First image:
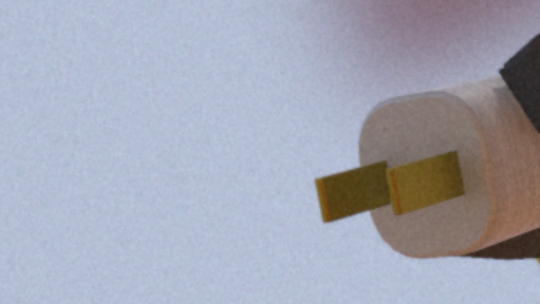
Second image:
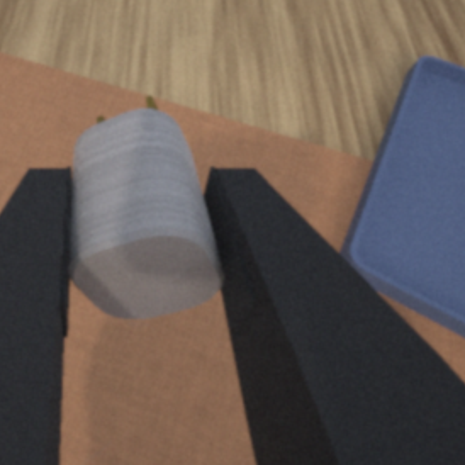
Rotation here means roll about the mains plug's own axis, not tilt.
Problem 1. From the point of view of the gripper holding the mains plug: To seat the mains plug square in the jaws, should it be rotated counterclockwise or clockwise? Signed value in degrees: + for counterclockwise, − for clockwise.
-27

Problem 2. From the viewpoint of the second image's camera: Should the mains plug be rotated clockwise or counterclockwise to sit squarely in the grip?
clockwise
